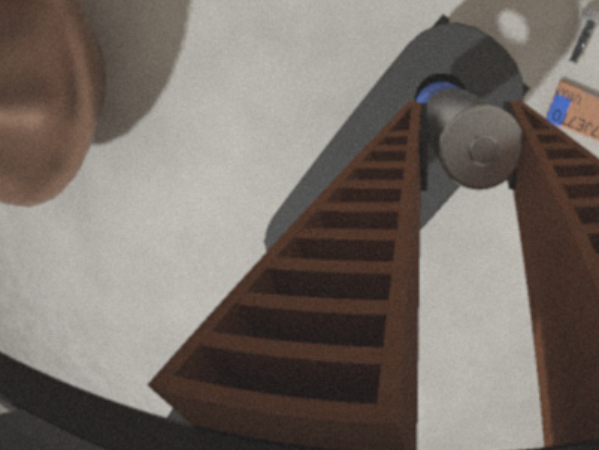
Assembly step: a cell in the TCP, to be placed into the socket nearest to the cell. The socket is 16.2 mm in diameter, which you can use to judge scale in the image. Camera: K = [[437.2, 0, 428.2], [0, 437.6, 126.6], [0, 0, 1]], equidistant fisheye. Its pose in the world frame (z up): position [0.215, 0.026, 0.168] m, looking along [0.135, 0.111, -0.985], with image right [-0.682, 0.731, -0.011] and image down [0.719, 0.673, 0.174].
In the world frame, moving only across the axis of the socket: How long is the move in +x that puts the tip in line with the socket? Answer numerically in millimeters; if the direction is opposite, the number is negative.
-0.9
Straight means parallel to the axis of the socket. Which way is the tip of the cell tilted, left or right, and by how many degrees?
Left, 7 degrees
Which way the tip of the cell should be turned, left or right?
It should be turned to the right.
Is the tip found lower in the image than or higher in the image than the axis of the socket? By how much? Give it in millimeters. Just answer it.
Lower, 1.0 mm
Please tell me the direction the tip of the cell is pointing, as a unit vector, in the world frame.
[0.08, -0.09, -0.99]
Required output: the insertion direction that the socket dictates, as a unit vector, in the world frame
[0.00, 0.00, -1.00]
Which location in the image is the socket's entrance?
(441, 100)
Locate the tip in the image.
(441, 108)
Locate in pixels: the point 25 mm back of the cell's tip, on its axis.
(456, 123)
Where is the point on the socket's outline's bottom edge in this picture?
(441, 126)
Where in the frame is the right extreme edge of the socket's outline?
(468, 100)
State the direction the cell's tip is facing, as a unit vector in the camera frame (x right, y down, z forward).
[-0.11, -0.18, 0.98]
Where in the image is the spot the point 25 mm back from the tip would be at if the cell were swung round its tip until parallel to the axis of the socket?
(443, 123)
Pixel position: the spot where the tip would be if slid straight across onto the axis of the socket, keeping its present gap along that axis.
(442, 104)
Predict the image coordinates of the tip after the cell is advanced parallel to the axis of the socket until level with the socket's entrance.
(440, 103)
